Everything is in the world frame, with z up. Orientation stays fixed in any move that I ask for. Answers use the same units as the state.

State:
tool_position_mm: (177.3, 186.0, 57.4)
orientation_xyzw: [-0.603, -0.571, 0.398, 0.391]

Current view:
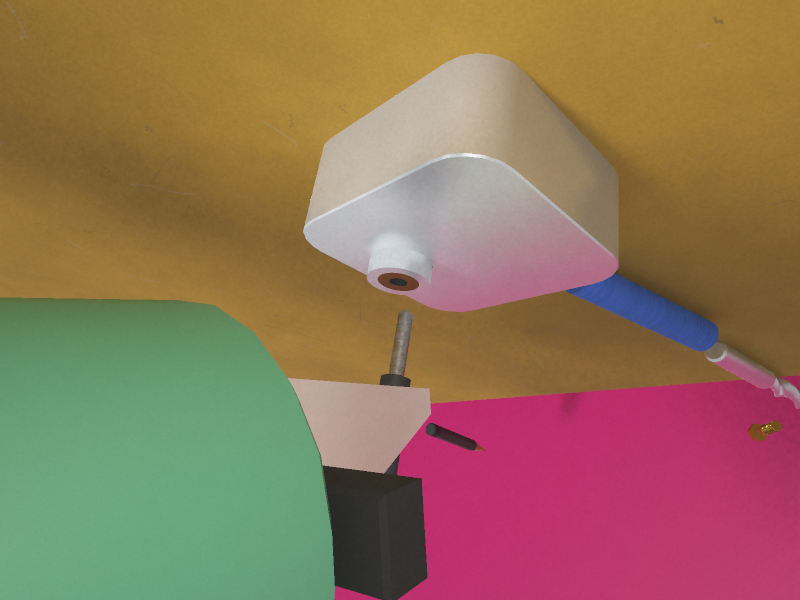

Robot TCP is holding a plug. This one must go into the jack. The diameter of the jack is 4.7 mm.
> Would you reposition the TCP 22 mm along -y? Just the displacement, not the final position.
(0.0, -22.0, 0.0)
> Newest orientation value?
[-0.603, -0.571, 0.398, 0.391]
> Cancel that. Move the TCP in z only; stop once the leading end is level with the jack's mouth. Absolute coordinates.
(177.3, 186.0, 52.5)
